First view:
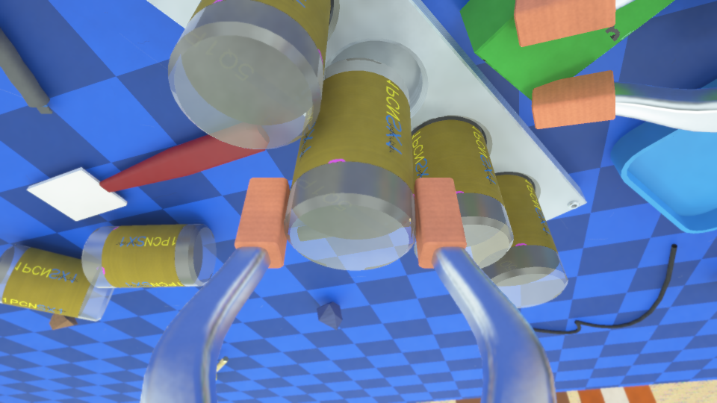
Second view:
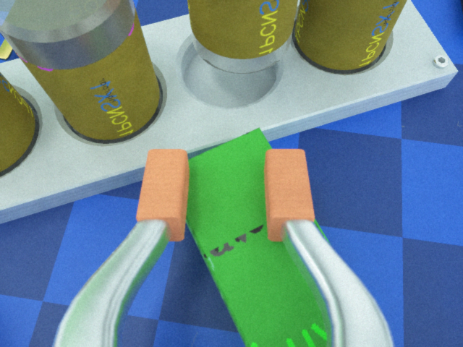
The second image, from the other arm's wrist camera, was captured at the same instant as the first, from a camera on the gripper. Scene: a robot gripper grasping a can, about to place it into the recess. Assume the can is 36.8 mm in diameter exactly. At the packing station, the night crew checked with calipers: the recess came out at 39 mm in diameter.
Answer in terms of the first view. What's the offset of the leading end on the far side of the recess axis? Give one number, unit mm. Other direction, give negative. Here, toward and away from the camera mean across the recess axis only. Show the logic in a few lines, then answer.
The first view: leading end at (359, 99), recess at (373, 90)
The second view: leading end at (241, 38), recess at (229, 62)
Let g be the gap along the axis, d the offset away from the first view's camera, and s the offset to the right in the first view
s ≈ -5.3 mm
In the first view it looks 3.0 mm out along the axis: 0.57 g + 0.82 d + 0.02 s = 3.0
In the second view it looks 4.7 mm across the axis (right is positive): -0.9 d - 0.43 s = 4.7
Solving: g = 9.3 mm, d = -2.7 mm
Answer: -2.7

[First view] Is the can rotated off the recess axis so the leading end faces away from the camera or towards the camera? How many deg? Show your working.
Leading end at (359, 99)
50 mm back along its center line: (352, 203)
If it were straight, that would be at (360, 201)
The difference has a component of 2.0 px away from the camera
At about 2.16 px/mm, that's 2.0 / 2.16 = 0.9 mm
Its tail end leans asin(0.9 / 50) = 1° that way, so its leading end points towards the camera
Answer: 1° towards

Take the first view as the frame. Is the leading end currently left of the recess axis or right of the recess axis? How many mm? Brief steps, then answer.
Leading end at (359, 99), recess at (373, 90)
Gap along the axis ≈ 9.5 mm
Pushed straight in, it lands at (359, 84)
Its miss has a component of 13.4 px left
Scale that way ≈ 2.55 px/mm
Offset = 13.4 / 2.55 = 5.3 mm
Answer: 5.3 mm left

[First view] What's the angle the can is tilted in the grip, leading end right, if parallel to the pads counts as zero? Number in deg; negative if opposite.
3
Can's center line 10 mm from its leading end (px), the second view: (242, 17)
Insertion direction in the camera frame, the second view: [0.01, 0.39, 0.92]
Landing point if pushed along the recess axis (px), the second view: (241, 55)
